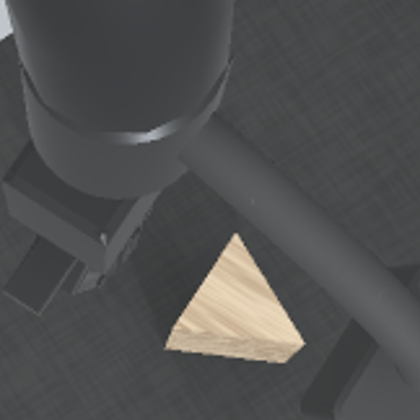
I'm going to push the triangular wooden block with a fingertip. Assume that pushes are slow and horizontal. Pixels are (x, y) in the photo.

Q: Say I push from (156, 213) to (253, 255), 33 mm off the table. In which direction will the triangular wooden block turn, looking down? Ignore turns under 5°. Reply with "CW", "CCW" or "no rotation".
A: CW
